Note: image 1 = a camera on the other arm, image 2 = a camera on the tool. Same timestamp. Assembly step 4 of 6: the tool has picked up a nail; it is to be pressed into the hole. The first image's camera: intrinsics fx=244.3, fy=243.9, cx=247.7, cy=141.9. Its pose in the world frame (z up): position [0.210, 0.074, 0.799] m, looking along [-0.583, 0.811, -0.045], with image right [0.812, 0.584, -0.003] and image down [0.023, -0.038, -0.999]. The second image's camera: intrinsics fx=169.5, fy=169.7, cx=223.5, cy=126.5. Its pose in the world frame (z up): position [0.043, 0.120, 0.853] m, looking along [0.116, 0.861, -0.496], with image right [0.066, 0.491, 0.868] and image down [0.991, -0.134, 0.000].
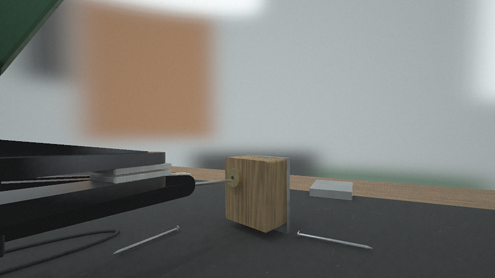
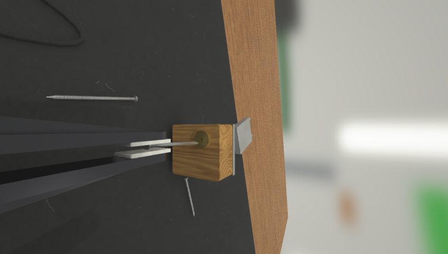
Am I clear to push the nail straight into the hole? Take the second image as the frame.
Not yet. Swing the nail's tail end 3° down in the image and 4° away from the camera, pivoting on its tip. Shift the nail 3 mm up in the image and 2 mm toward the camera. Then slide it straight in.
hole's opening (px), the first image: (232, 177)
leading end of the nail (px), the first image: (233, 180)
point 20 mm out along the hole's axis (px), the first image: (215, 181)
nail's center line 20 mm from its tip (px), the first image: (214, 182)
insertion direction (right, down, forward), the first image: [0.69, -0.03, 0.73]
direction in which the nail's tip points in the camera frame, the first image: [0.73, 0.03, 0.69]
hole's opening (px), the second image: (201, 139)
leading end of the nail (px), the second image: (198, 142)
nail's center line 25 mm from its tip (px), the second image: (180, 143)
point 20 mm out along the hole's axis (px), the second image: (186, 141)
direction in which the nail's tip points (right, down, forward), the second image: [0.44, 0.06, 0.90]
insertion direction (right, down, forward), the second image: [0.50, 0.00, 0.87]
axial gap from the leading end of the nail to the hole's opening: 2 mm
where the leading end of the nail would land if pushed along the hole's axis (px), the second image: (199, 142)
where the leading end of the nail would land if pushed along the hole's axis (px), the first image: (234, 180)
